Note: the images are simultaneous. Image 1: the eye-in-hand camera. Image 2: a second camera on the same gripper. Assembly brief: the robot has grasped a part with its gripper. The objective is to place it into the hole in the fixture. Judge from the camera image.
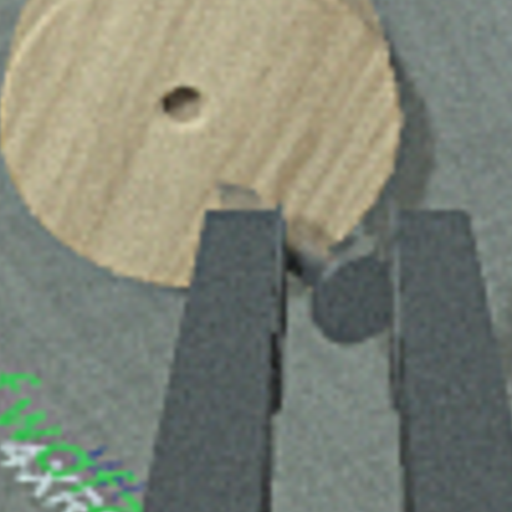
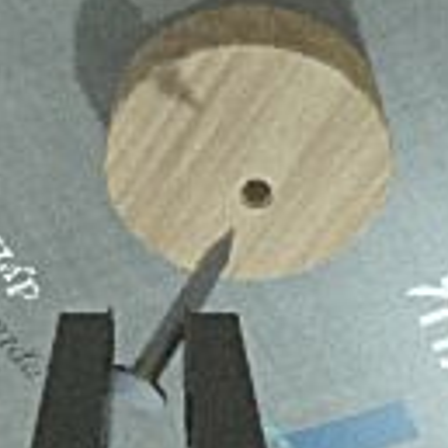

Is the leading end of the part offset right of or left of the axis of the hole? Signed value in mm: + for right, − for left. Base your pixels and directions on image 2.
-3.4
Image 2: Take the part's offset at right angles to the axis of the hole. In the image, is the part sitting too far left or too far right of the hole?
Left
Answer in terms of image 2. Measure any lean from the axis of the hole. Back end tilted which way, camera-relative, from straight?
Away from the camera.
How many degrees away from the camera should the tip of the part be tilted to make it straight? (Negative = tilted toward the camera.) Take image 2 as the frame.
12°
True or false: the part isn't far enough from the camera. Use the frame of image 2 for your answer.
True
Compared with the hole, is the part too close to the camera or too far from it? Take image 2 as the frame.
Too close
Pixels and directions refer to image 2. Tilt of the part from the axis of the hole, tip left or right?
Right
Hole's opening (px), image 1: (183, 109)
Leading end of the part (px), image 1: (217, 183)
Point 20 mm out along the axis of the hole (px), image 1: (185, 213)
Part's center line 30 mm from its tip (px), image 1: (349, 294)
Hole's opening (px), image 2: (256, 193)
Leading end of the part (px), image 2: (233, 228)
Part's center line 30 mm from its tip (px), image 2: (140, 381)
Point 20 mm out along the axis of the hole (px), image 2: (255, 273)
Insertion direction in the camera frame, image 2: [0.10, -0.50, 0.86]
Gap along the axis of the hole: 12.2 mm
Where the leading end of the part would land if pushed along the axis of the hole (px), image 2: (235, 182)
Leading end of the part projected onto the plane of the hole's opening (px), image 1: (214, 122)
